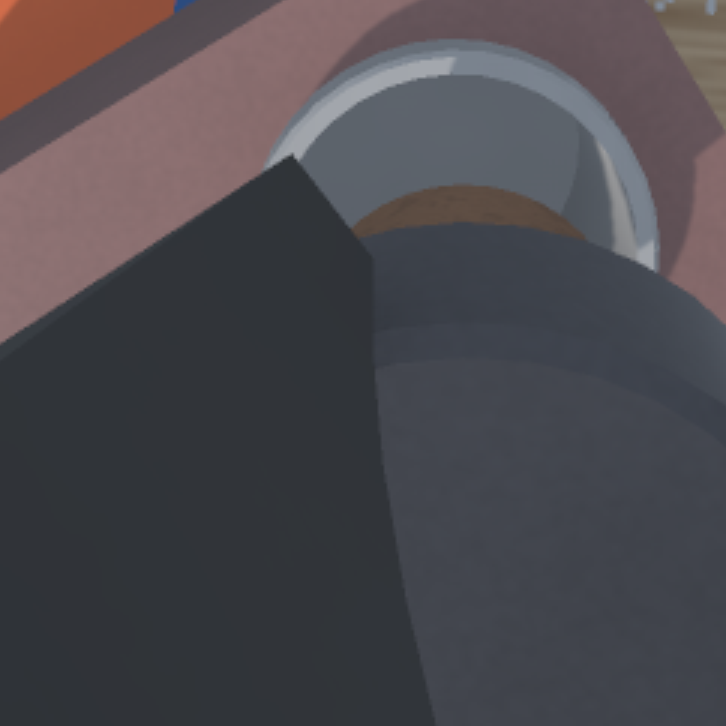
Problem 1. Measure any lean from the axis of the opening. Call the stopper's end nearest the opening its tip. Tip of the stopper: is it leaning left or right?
Right.

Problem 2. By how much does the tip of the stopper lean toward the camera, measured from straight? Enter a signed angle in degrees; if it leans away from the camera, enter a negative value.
9.3°

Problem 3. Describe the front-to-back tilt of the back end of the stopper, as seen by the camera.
Leaning away from the camera

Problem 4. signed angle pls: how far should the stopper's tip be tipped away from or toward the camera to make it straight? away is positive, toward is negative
+9.3°

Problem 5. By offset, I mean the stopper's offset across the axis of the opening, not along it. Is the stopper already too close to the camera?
No

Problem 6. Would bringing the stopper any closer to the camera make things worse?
No

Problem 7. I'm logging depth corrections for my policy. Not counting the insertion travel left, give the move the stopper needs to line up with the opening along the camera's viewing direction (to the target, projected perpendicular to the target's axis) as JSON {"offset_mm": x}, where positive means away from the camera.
{"offset_mm": -1.0}
